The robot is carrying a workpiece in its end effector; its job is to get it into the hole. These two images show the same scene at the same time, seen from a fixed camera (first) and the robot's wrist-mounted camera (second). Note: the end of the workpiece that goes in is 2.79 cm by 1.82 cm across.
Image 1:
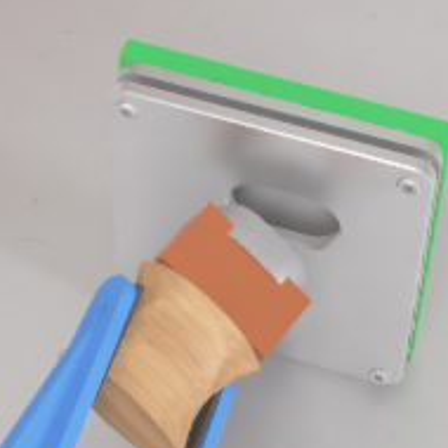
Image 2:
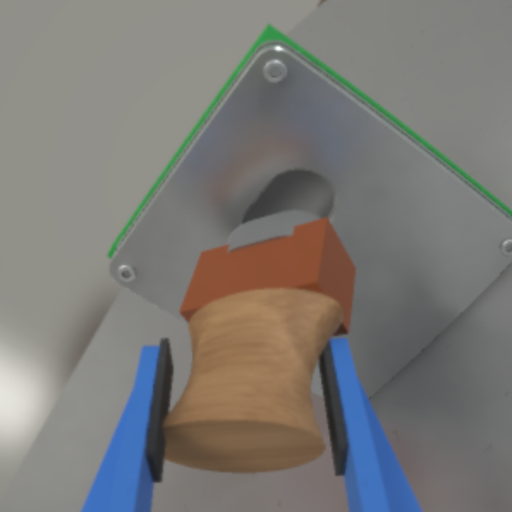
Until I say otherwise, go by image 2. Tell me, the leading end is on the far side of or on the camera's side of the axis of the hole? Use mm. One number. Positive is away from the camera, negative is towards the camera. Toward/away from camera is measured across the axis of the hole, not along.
1.1
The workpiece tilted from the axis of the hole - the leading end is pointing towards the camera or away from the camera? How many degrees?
12° towards
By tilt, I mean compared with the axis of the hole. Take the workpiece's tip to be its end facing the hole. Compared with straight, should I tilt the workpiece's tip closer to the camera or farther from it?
Farther from the camera.
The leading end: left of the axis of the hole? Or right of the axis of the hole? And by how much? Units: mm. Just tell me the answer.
1.9 mm left
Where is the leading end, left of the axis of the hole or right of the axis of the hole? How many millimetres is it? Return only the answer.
1.9 mm left
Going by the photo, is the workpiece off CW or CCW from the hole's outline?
It's off 27° CW.
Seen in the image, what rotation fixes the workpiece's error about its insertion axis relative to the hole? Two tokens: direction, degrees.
anticlockwise 27
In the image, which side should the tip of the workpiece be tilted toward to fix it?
Left
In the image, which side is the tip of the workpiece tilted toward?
Right
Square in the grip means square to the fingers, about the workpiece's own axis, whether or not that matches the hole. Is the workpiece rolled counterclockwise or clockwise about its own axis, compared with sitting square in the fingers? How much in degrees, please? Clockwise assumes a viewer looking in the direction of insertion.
27° counterclockwise
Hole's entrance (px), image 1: [282, 217]
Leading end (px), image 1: [262, 244]
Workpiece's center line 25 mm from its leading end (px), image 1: [201, 315]
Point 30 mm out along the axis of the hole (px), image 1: [243, 314]
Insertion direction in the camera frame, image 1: [0.33, -0.71, 0.62]
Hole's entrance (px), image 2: [287, 218]
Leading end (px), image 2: [281, 242]
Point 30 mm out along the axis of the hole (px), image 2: [292, 284]
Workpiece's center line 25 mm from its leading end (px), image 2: [262, 320]
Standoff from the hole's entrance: 10.0 mm
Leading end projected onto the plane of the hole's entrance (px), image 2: [280, 222]
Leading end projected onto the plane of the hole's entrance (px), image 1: [274, 213]
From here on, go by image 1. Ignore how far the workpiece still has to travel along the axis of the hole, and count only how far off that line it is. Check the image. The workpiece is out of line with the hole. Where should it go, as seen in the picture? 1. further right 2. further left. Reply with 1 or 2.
1
